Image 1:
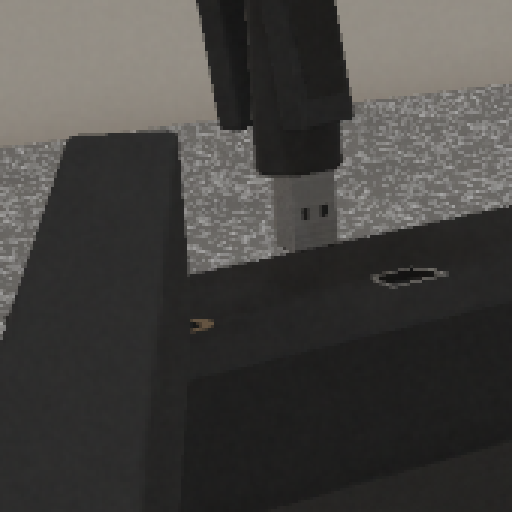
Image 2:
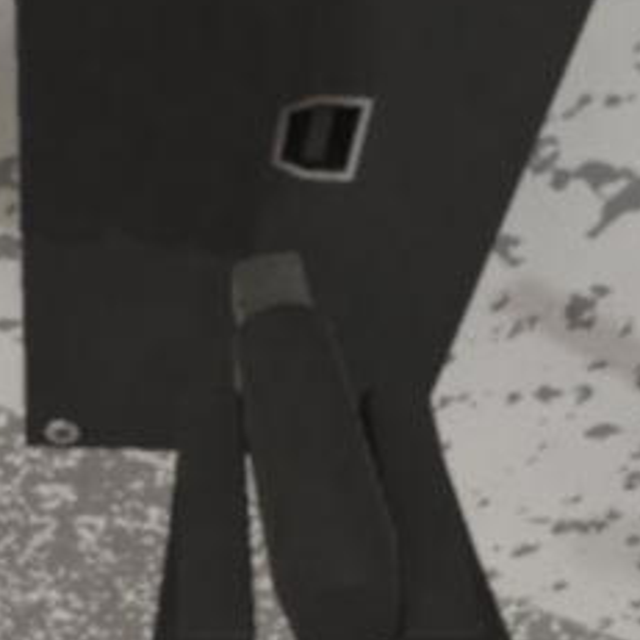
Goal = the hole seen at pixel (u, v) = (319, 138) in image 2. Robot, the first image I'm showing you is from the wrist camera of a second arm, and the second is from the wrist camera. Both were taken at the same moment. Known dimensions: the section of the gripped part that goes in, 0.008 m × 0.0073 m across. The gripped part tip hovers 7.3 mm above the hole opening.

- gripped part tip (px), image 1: (303, 245)
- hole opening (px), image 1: (406, 276)
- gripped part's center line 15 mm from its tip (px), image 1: (298, 149)
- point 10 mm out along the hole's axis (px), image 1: (399, 213)
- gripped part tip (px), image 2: (264, 281)
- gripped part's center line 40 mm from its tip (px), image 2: (334, 569)
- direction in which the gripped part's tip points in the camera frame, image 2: [-0.07, -0.67, 0.74]
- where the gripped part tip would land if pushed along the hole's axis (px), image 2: (258, 242)
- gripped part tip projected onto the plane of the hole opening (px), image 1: (309, 291)
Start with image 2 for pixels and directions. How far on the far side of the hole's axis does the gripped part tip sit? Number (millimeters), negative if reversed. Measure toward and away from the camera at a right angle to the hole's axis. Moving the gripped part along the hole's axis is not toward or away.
12.4
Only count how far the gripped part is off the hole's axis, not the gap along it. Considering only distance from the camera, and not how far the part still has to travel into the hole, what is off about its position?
It is too far from the camera
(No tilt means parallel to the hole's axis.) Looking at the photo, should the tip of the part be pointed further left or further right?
It should be pointed further right.
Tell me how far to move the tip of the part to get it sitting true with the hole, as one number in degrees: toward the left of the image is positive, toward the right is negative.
-3°
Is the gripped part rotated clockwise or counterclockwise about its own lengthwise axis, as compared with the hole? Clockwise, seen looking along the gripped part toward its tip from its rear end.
counterclockwise
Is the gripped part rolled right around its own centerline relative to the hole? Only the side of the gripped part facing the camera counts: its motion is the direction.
no
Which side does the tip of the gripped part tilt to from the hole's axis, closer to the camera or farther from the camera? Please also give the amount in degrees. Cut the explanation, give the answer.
farther, 2°
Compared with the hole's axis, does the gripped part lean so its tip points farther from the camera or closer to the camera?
farther
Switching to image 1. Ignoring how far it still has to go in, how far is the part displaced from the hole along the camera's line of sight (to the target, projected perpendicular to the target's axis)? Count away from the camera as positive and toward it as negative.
-2.5 mm
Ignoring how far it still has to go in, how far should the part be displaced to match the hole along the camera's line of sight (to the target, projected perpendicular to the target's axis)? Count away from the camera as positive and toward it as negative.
+2.5 mm
